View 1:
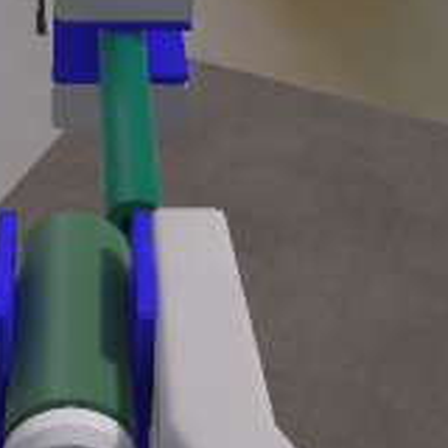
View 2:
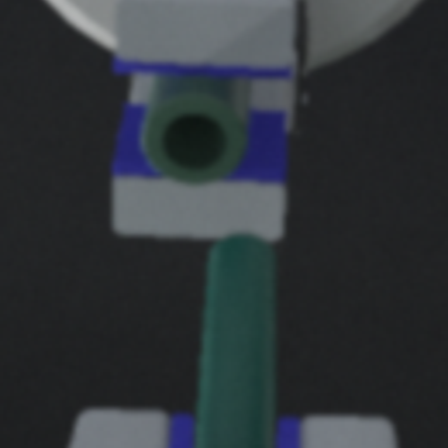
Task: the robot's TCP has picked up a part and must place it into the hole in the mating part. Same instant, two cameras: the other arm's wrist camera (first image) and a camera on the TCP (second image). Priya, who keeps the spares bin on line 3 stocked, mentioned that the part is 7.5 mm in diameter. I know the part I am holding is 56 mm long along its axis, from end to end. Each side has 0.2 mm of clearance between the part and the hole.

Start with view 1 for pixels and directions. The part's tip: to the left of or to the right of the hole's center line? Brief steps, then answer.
Tip at (134, 224), hole at (73, 254)
Gap along the axis ≈ 12.6 mm
Pushed straight in, it lands at (137, 300)
Its miss has a component of 62.9 px to the right
Scale that way ≈ 8.76 px/mm
Offset = 62.9 / 8.76 = 7.2 mm
Answer: Right
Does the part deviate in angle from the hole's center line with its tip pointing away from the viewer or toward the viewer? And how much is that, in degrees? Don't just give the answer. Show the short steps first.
Tip at (134, 224)
30 mm back along its center line: (124, 85)
If it were straight, that would be at (128, 83)
The difference has a component of 2.0 px away from the viewer
At about 5.81 px/mm, that's 2.0 / 5.81 = 0.3 mm
Its back end leans asin(0.3 / 30) = 1° that way, so its tip points toward the viewer
Answer: Toward, 1 deg
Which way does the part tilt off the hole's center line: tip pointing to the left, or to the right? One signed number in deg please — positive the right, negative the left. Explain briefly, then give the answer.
Tip at (134, 224)
30 mm back along its center line: (124, 85)
If it were straight, that would be at (128, 83)
The difference has a component of 3.5 px to the left
At about 6.83 px/mm, that's 3.5 / 6.83 = 0.5 mm
Its back end leans asin(0.5 / 30) = 1° that way, so its tip points to the right
Answer: +1
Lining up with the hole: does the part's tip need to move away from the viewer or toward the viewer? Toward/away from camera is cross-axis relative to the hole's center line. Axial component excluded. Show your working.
View 1: tip at (134, 224), hole at (73, 254)
View 2: tip at (242, 260), hole at (194, 141)
Let g be the gap along the axis, d the offset away from view 1's camera, and s the offset to the right in view 1
s ≈ 7.2 mm
In view 1 it looks 3.5 mm out along the axis: 0.66 g - 0.75 d + 0.03 s = 3.5
In view 2 it looks 7.0 mm across the axis (right is positive): 1.0 d + 0.04 s = 7.0
Solving: g = 12.6 mm, d = 6.7 mm
Answer: Toward
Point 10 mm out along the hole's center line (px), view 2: (188, 188)
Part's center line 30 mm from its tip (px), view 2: (235, 445)
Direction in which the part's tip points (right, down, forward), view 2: [-0.02, -0.35, 0.94]
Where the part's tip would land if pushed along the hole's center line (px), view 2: (246, 197)
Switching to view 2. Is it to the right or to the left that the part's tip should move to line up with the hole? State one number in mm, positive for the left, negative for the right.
+6.8
